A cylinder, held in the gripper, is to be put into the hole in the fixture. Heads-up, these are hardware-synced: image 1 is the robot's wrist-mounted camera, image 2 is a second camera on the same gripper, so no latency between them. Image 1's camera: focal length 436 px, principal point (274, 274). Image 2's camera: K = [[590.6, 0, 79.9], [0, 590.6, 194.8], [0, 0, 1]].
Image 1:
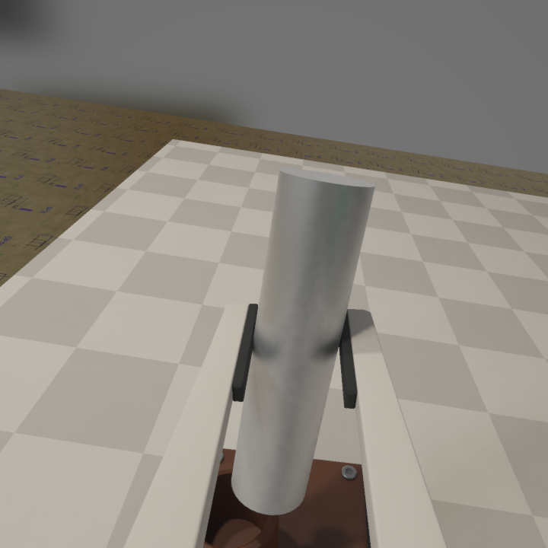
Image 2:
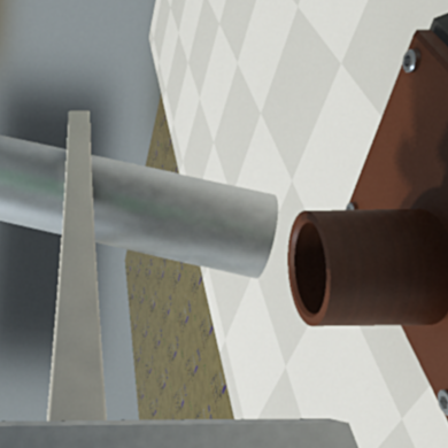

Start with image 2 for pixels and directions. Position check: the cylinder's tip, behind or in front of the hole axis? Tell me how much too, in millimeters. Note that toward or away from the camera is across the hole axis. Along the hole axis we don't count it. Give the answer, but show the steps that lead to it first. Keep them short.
Image 2: leading end at (264, 236), hole at (306, 267)
Image 1: leading end at (268, 483), hole at (230, 506)
Let g be the gap along the axis, d the offset away from image 2's camera, and s the offset downward in image 2
s ≈ -7.4 mm
In image 2 it looks 8.7 mm out along the axis: 0.94 g + 0.34 d + 0.01 s = 8.7
In image 1 it looks 4.1 mm out along the axis: 0.53 g + 0.72 d - 0.44 s = 4.1
Solving: g = 12.1 mm, d = -7.8 mm
Answer: in front, 7.8 mm
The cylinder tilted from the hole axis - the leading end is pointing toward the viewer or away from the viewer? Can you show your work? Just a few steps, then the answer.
If it were straight, the cylinder would be seen about 73° from end-on
It's seen about 77° from end-on
Its back end leans 77 - 73 = 4° away from the viewer, so its leading end points toward the viewer
Answer: toward
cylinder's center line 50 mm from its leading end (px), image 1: (301, 311)
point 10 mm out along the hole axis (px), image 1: (228, 483)
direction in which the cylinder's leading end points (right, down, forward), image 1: [-0.15, 0.93, 0.32]
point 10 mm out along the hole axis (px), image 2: (265, 268)
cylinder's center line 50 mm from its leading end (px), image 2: (52, 189)
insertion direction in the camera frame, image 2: [1.00, -0.01, -0.01]
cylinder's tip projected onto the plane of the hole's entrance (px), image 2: (317, 235)
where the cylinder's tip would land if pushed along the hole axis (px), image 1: (268, 510)
